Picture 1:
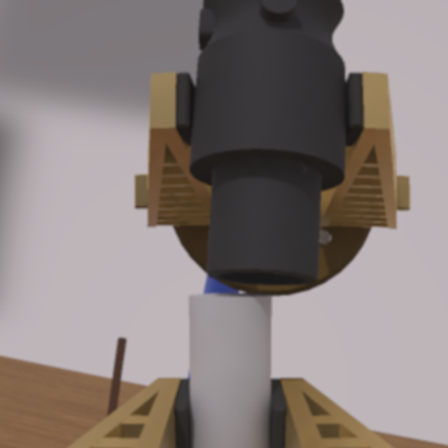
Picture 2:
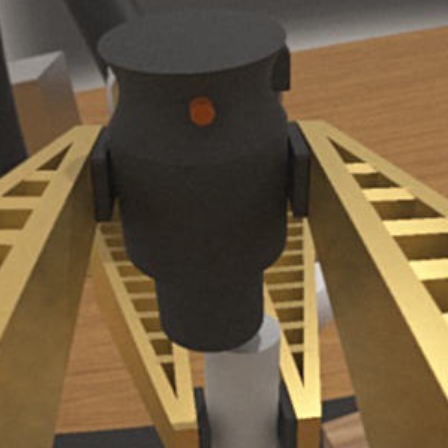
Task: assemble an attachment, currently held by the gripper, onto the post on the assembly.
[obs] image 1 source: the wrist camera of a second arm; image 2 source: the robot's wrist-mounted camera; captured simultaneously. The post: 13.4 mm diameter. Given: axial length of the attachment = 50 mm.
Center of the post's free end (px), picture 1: (230, 294)
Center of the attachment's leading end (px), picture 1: (262, 278)
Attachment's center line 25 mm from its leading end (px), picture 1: (268, 132)
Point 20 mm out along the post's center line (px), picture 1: (230, 172)
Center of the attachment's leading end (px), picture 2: (212, 316)
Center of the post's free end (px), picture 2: (242, 330)
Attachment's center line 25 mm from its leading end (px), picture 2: (202, 195)
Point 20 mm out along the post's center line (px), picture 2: (242, 228)
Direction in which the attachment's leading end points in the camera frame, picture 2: [0.04, 0.89, 0.45]
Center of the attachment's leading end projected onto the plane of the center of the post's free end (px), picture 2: (212, 329)
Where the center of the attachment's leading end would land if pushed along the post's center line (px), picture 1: (262, 295)
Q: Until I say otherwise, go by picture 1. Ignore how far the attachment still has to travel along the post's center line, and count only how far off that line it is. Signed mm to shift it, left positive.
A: 5.1 mm
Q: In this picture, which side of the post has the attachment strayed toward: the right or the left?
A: It has strayed toward the right.
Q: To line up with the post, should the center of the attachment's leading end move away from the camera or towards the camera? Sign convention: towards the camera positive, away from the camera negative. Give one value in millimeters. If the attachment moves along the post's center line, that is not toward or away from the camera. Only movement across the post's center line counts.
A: -0.8
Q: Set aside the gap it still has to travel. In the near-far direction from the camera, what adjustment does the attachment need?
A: Move it farther from the camera.
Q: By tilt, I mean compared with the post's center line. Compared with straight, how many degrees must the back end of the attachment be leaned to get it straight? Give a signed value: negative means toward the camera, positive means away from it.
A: -8.1°
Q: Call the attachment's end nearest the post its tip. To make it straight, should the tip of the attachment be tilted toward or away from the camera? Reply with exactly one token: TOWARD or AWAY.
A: AWAY
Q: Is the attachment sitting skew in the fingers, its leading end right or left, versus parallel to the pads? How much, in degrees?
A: Left, 2.4°
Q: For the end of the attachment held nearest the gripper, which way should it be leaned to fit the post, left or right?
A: left
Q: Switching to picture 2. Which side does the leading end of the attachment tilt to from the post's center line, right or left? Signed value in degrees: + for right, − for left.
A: +2.1
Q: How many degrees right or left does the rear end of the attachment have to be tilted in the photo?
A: 2.1° right.
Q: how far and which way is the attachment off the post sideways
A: 5.2 mm left
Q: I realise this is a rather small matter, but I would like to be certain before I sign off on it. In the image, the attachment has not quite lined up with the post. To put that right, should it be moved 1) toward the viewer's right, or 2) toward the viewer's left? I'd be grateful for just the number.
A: 1
